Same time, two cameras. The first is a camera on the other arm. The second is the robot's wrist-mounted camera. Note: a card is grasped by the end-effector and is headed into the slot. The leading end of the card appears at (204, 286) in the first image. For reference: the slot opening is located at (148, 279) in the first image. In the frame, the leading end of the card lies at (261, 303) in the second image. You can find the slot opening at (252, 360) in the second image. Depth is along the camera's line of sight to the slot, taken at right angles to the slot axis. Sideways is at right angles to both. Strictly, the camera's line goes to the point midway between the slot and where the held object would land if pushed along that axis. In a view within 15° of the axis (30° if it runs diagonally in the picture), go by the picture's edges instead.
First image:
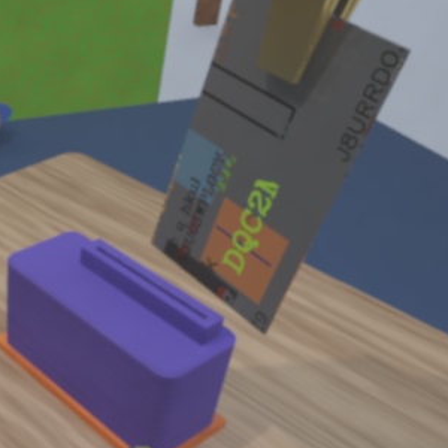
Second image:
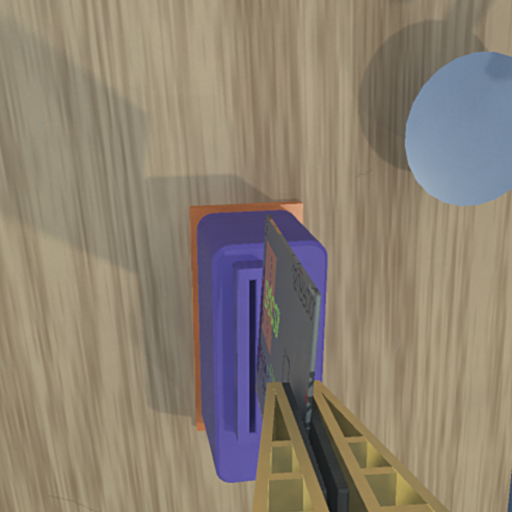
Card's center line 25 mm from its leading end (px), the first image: (231, 220)
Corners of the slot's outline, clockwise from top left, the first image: (95, 247), (99, 245), (208, 315), (204, 318)
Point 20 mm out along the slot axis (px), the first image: (156, 231)
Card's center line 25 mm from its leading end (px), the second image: (270, 330)
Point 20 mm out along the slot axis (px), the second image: (265, 389)
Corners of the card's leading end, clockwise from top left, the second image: (265, 218), (268, 218), (258, 383), (255, 383)
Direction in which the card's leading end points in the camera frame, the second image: [-0.08, -0.28, 0.96]
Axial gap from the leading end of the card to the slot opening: 11 mm
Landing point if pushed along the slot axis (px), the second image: (254, 290)
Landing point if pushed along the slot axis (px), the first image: (198, 313)

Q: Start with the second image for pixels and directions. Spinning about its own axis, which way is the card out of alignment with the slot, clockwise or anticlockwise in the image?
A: It's out clockwise.

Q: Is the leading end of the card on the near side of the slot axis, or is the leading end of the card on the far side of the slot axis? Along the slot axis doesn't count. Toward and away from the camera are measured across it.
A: Near side

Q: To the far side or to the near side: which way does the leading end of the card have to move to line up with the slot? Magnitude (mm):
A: Far side, 22 mm

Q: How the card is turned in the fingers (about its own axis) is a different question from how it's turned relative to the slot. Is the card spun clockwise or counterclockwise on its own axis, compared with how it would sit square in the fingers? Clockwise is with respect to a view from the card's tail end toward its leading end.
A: Clockwise

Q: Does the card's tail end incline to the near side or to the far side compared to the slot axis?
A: Near side

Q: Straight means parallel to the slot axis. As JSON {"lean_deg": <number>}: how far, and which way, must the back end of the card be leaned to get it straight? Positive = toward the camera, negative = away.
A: {"lean_deg": -7}

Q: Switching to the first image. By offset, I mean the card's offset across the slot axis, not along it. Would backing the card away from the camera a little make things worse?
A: No

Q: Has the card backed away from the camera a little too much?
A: No
